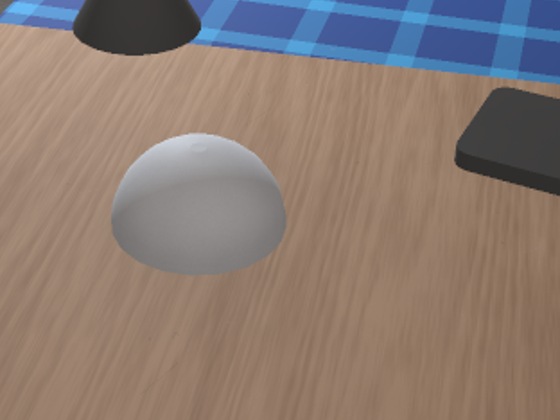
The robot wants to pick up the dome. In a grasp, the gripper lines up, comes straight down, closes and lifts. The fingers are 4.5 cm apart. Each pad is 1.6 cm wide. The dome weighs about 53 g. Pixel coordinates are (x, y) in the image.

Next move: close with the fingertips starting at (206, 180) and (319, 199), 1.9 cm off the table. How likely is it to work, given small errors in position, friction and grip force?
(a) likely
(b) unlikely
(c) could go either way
b
